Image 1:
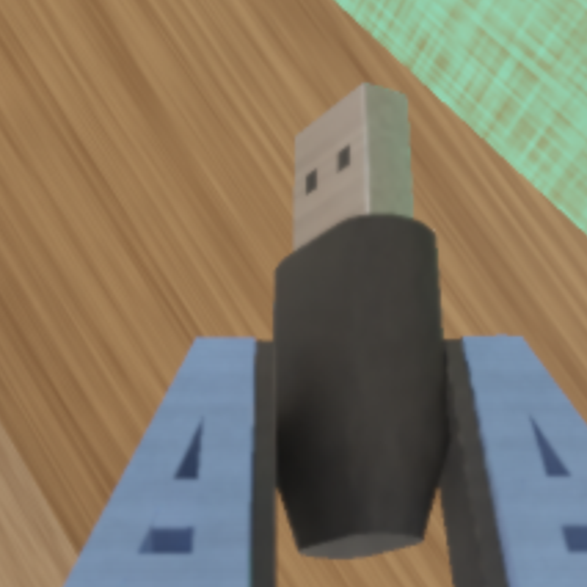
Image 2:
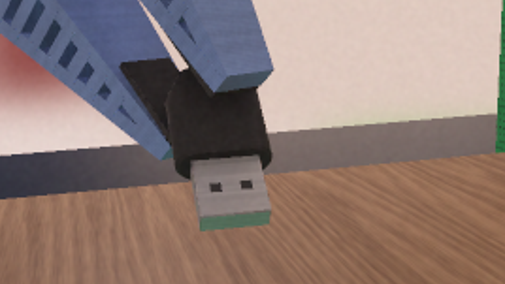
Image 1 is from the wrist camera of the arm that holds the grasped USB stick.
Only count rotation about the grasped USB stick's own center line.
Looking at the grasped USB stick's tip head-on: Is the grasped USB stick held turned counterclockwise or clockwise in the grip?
counterclockwise
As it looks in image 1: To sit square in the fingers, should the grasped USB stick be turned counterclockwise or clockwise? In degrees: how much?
counterclockwise, 29.0°
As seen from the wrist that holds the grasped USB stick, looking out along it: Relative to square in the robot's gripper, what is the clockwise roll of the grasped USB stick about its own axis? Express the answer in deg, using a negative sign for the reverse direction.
29.0
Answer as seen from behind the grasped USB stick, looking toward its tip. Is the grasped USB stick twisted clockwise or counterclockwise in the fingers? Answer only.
clockwise
